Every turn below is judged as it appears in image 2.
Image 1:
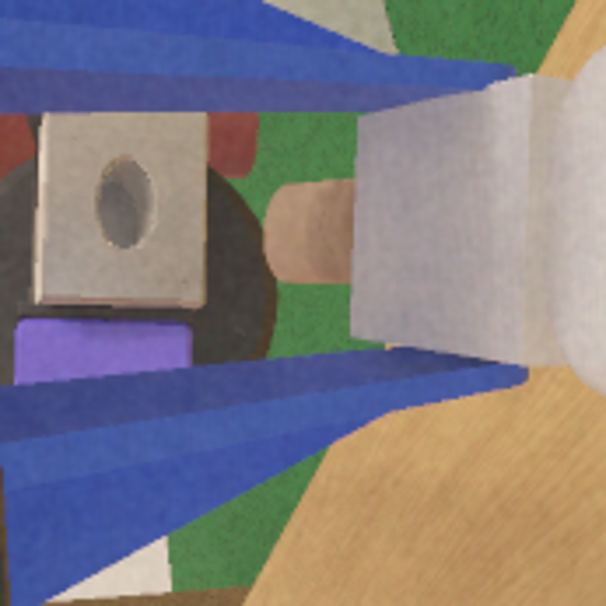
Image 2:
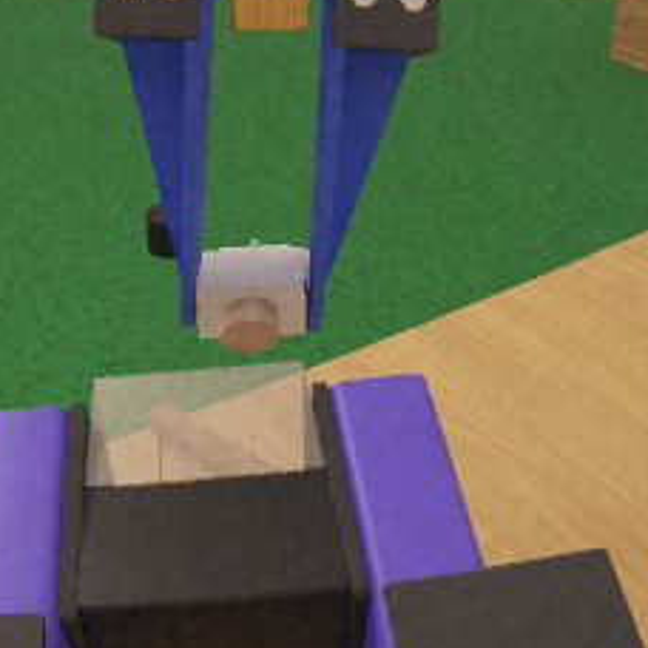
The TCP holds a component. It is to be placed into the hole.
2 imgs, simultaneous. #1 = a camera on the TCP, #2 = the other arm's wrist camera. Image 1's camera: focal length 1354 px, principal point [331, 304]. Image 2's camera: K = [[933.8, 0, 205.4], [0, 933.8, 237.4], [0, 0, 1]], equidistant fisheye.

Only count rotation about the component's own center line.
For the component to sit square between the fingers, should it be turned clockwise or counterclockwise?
clockwise
